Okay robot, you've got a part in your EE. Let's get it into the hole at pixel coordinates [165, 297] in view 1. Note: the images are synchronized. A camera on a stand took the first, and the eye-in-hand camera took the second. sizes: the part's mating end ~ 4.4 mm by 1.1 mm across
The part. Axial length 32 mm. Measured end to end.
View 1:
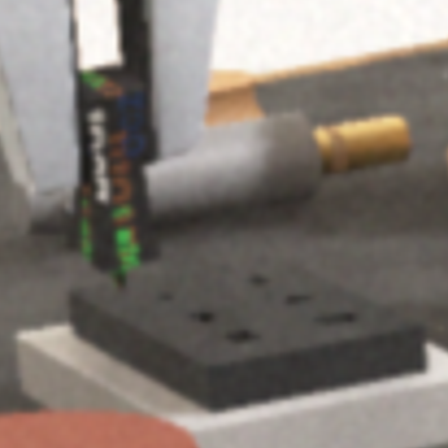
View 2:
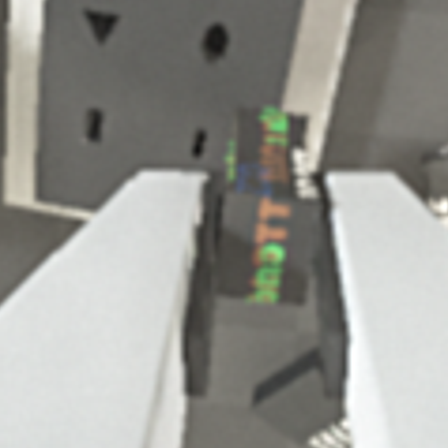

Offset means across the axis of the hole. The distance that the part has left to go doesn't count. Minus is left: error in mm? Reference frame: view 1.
-6.2 mm
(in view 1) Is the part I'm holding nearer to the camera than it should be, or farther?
It's nearer than it should be.
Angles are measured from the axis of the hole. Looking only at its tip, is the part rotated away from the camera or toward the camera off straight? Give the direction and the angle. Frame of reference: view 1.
Away from the camera, 12.9°
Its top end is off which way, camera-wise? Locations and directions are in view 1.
Toward the camera.
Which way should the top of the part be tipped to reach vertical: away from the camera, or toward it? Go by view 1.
away
